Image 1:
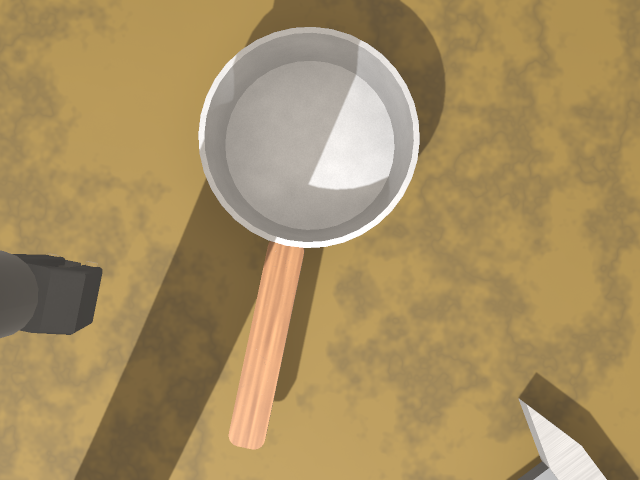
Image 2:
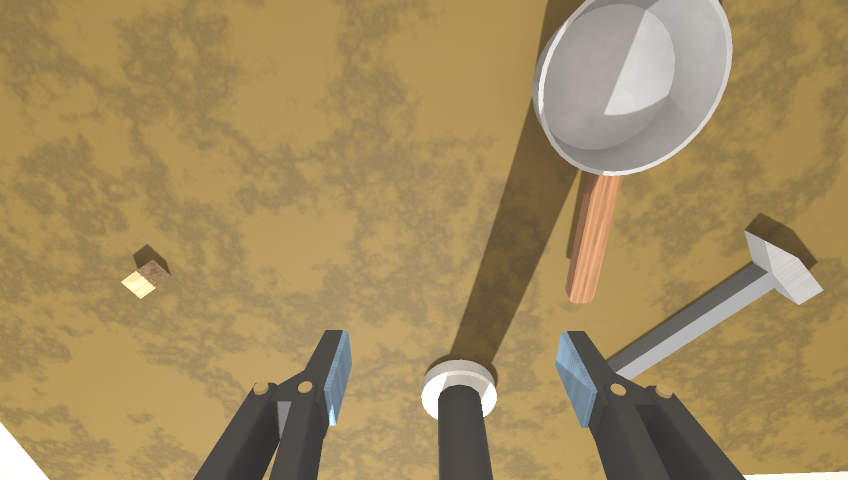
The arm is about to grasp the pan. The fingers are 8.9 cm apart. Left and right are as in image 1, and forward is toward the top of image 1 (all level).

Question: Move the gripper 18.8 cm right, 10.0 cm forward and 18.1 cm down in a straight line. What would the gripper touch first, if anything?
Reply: The pan
